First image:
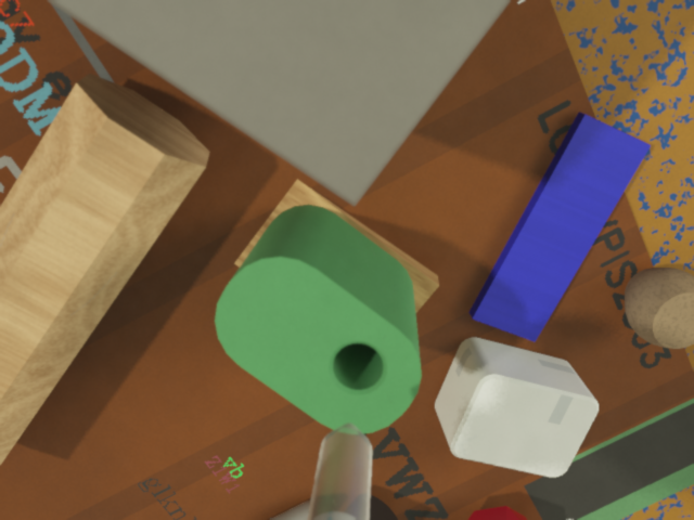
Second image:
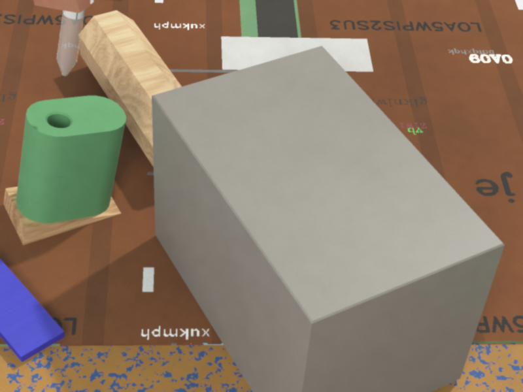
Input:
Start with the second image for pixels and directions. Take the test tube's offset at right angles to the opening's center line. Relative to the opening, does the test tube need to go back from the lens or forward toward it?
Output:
Forward toward the lens, 0.8 mm.

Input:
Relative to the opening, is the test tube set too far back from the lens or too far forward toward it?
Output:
Too far back from the lens, 0.8 mm.
